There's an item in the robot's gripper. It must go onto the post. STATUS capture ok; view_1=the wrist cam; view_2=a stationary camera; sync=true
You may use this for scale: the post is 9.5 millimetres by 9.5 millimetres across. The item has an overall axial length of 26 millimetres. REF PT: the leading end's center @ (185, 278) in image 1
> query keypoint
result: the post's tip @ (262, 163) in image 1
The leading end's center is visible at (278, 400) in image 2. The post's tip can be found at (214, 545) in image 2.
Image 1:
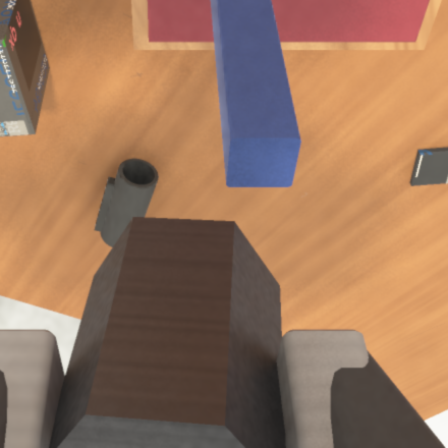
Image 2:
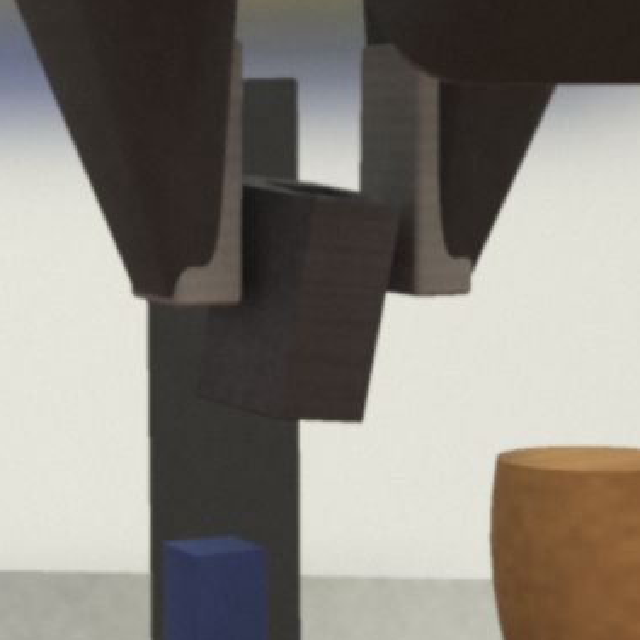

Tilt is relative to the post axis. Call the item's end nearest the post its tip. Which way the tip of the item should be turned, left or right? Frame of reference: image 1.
It should be turned to the left.

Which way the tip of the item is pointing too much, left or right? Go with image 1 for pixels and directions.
It points too much to the right.

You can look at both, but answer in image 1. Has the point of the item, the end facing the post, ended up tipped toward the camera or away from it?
Away from it

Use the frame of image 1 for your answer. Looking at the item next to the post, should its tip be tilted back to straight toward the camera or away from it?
Its tip should be tilted back toward the camera.

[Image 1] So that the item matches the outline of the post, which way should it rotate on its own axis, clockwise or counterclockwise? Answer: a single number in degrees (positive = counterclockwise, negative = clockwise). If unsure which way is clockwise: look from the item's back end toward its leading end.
-3

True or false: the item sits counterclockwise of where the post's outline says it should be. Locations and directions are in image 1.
True.

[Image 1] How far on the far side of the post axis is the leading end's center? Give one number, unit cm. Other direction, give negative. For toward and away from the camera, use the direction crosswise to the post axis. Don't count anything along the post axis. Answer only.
0.28

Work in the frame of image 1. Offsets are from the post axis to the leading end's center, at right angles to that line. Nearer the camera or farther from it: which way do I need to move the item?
Nearer the camera.
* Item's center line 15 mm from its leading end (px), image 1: (172, 380)
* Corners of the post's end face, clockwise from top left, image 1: (230, 138), (302, 138), (291, 187), (225, 187)
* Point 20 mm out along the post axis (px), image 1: (279, 283)
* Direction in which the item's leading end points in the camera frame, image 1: [0.11, -0.62, 0.78]
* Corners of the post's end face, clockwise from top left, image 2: (161, 542), (232, 536), (267, 549), (194, 555)
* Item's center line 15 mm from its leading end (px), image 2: (298, 281)
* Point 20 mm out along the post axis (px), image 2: (212, 379)
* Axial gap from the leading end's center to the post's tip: 1.64 cm
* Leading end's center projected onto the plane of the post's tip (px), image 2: (279, 533)
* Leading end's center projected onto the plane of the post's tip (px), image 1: (183, 184)

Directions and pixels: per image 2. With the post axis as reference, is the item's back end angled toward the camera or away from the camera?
Toward
